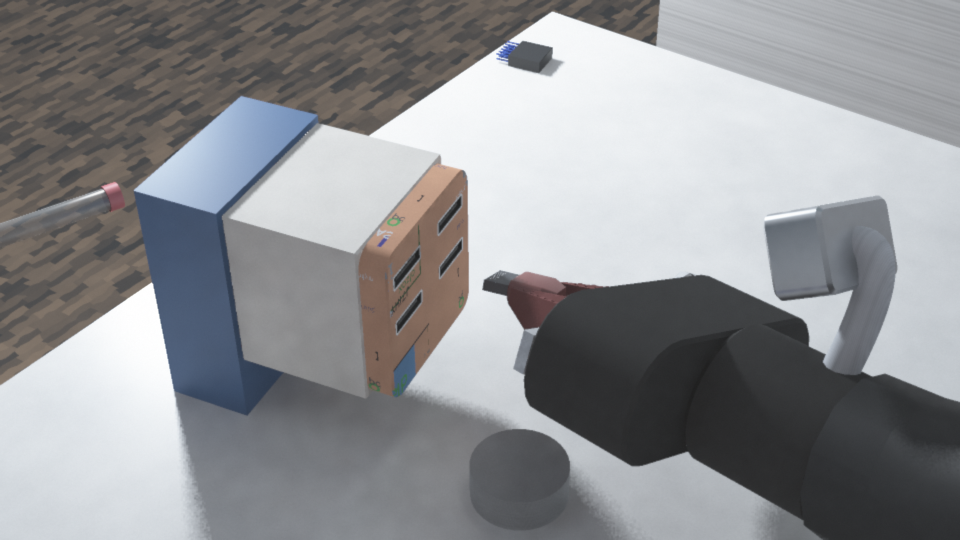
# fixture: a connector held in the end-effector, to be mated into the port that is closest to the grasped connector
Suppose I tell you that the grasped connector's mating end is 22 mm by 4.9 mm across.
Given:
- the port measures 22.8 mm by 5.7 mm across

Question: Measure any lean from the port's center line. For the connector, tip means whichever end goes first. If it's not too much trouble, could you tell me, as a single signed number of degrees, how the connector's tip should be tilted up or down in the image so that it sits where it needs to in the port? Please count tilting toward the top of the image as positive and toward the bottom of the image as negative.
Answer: +2°
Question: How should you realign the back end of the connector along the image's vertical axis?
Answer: Tilt it down
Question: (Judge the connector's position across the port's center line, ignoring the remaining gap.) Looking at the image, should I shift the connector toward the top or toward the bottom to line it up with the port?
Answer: Shift it toward the top of the image.
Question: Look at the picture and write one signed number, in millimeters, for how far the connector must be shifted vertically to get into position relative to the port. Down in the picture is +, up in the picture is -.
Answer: -4.6 mm
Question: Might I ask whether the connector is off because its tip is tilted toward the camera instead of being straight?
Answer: Yes
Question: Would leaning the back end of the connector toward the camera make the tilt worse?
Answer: No
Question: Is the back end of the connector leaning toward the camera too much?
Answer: No
